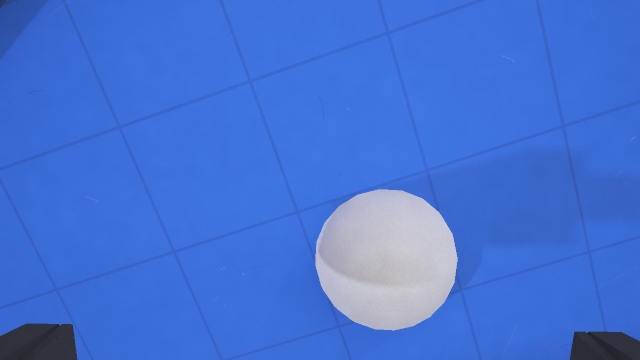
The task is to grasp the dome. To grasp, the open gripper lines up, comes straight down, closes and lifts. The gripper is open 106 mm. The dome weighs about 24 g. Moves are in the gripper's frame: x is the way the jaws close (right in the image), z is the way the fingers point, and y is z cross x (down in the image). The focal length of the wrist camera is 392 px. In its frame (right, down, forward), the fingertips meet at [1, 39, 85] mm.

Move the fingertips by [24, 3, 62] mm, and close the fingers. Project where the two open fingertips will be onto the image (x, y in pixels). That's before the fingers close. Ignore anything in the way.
[243, 256] and [527, 260]

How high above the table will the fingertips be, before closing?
5 mm

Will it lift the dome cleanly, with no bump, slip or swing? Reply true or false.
true

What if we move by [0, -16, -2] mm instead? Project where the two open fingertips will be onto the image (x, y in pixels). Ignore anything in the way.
[63, 292] and [584, 300]

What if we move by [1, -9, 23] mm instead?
[131, 269] and [524, 274]

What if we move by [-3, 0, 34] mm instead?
[137, 282] and [490, 287]

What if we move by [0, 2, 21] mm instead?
[126, 312] and [519, 318]

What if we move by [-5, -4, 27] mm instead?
[116, 280] and [494, 286]
